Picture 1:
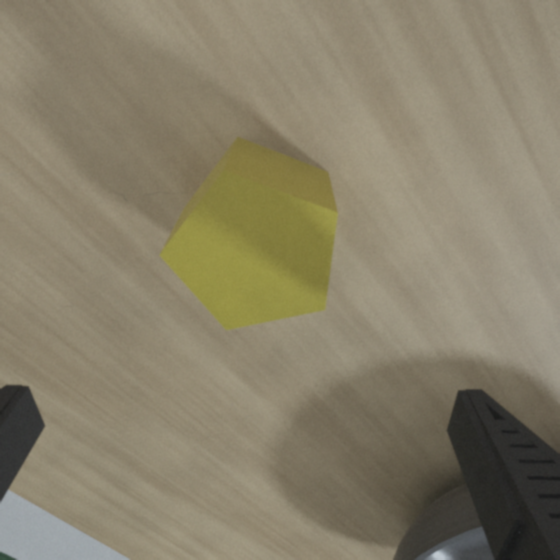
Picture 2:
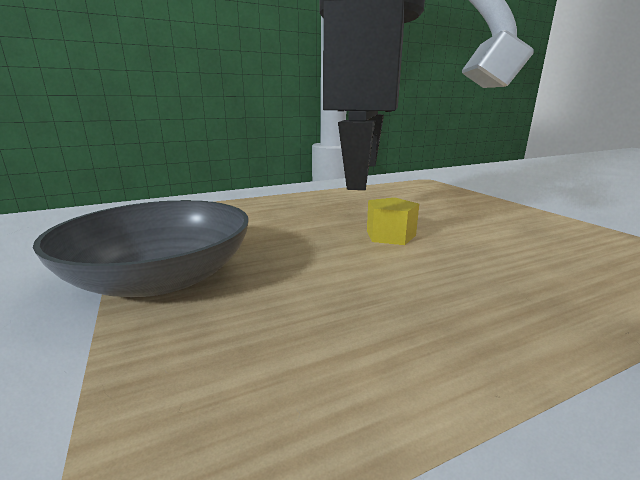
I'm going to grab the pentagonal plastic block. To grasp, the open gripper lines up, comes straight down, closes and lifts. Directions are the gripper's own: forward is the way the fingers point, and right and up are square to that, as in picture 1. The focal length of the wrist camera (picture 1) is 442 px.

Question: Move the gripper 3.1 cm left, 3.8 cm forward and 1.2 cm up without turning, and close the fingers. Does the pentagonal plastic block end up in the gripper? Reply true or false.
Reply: false
